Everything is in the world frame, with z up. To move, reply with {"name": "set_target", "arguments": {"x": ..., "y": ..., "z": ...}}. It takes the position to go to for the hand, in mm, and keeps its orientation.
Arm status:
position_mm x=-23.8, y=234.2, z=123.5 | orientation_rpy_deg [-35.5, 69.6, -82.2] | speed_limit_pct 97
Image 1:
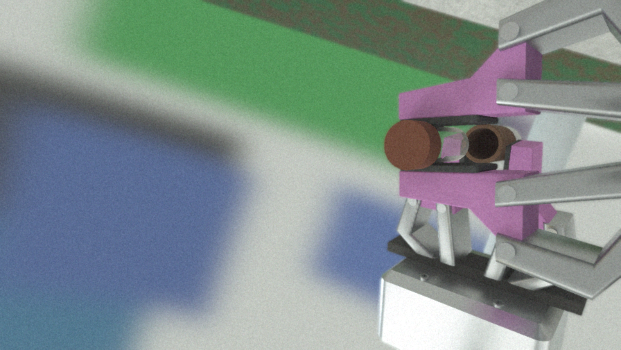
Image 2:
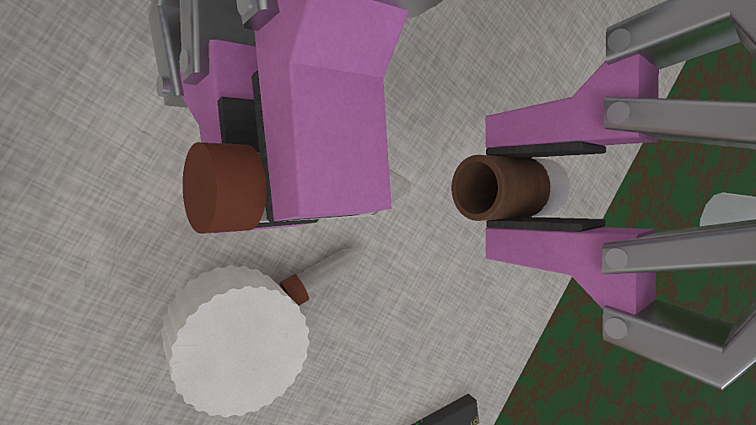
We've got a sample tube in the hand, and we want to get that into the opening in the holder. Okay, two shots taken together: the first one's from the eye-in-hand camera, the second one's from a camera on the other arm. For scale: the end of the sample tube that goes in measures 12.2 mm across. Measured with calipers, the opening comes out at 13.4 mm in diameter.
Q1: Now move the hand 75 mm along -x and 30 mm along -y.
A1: {"name": "set_target", "arguments": {"x": -98.8, "y": 204.2, "z": 123.5}}
